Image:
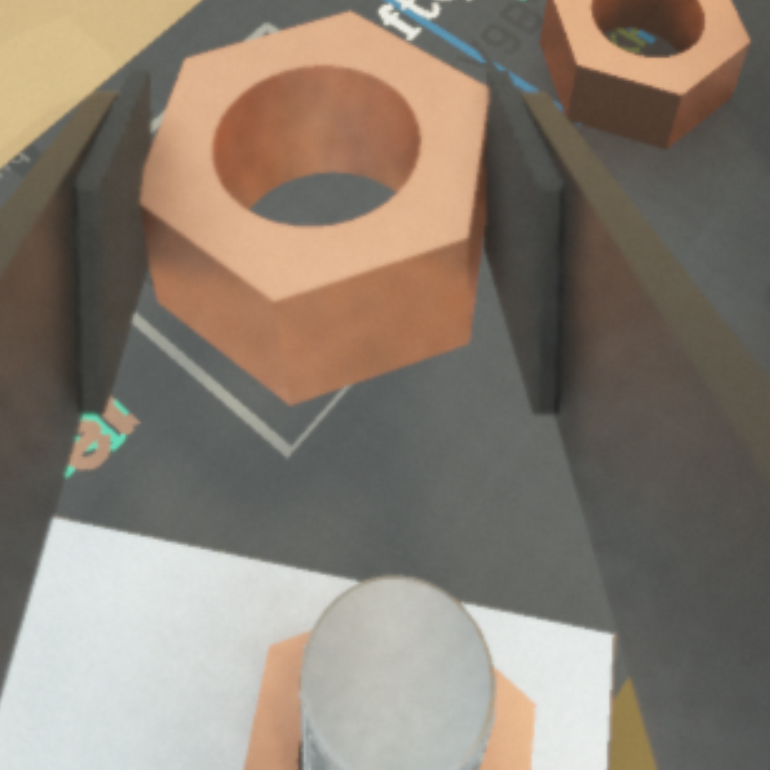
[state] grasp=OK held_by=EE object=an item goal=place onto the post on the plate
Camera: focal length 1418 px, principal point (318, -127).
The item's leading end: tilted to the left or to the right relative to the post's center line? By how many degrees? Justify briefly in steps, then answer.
Leading end at (328, 248)
10 mm back along its center line: (321, 187)
If it were straight, that would be at (328, 196)
The difference has a component of 7.7 px to the left
At about 9.9 px/mm, that's 7.7 / 9.9 = 0.8 mm
Its back end leans asin(0.8 / 10) = 5° that way, so its leading end points to the right
So: 5 degrees right
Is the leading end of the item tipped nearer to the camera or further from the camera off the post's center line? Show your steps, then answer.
If it were straight, the item would be seen about 30° from end-on
It's seen about 37° from end-on
Its back end leans 37 - 30 = 7° further from the camera, so its leading end points nearer to the camera
So: nearer
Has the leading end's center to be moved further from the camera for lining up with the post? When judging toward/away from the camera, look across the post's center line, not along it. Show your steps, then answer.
Leading end at (328, 248), post at (398, 676)
Gap along the axis ≈ 20.7 mm
Pushed straight on, it lands at (327, 342)
Its miss has a component of 326.3 px further from the camera
Scale that way ≈ 9.47 px/mm
Offset = 326.3 / 9.47 = 34.5 mm
So: no
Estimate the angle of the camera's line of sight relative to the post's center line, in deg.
16
